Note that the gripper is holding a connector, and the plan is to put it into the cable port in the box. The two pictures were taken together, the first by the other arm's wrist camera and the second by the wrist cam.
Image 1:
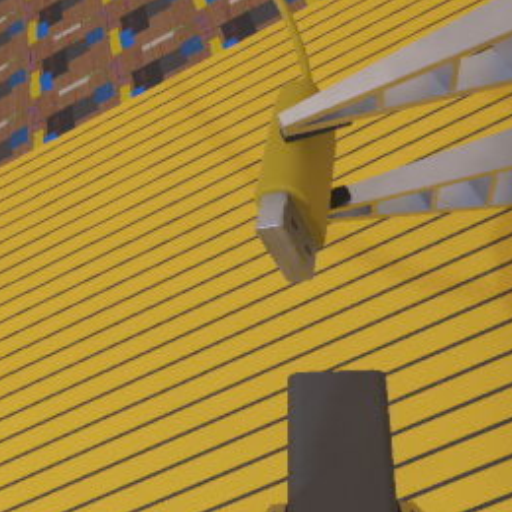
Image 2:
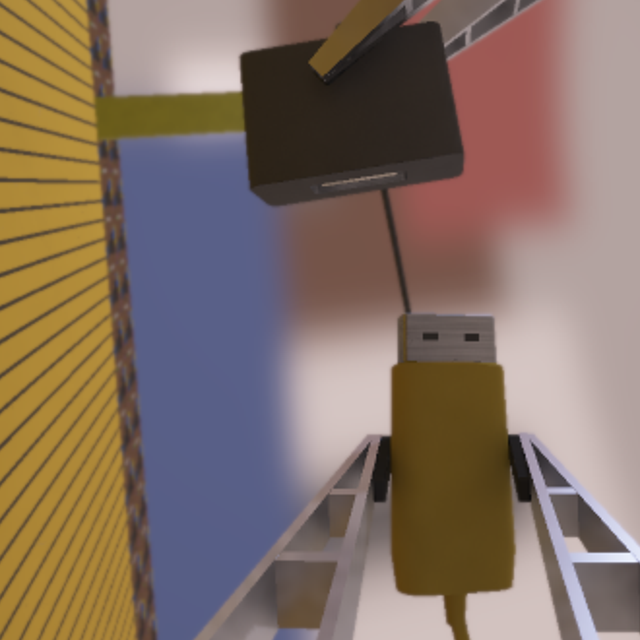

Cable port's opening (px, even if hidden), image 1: (335, 406)
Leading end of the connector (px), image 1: (285, 255)
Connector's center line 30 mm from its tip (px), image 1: (299, 166)
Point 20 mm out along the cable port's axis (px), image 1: (332, 325)
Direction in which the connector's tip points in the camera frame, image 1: [-0.12, 0.79, -0.61]
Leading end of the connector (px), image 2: (445, 316)
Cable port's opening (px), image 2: (359, 182)
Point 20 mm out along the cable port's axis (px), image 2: (371, 270)
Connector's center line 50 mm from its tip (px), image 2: (454, 575)
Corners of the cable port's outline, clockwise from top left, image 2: (309, 186), (405, 170), (407, 179), (315, 194)
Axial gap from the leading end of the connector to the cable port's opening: 31.6 mm
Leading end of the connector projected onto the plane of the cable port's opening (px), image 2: (423, 184)
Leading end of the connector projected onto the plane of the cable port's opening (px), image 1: (284, 387)

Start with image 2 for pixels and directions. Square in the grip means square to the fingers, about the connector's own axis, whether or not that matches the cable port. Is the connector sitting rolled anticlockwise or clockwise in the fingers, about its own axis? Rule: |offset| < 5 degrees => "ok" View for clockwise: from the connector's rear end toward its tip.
Clockwise

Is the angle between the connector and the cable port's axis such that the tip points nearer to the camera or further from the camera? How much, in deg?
Further, 6.4 degrees

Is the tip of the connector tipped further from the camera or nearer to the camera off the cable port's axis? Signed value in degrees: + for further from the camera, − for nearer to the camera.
6.4

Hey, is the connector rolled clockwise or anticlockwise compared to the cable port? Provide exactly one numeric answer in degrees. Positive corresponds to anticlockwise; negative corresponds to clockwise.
-17.4

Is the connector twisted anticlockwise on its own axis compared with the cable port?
No

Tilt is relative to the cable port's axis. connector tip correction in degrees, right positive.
-8.0

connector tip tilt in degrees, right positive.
8.0

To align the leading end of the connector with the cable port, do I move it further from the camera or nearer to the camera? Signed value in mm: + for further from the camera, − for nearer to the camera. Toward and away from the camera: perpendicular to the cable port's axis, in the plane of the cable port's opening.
-9.7

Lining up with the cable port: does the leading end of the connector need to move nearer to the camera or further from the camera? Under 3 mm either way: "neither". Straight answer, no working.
Nearer

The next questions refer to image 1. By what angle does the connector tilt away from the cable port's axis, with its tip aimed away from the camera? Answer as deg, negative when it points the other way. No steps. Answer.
-7.5

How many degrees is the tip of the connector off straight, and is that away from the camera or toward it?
7.5°, toward the camera

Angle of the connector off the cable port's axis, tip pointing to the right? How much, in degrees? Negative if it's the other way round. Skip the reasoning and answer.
-6.9

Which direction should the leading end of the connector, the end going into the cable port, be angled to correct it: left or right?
right
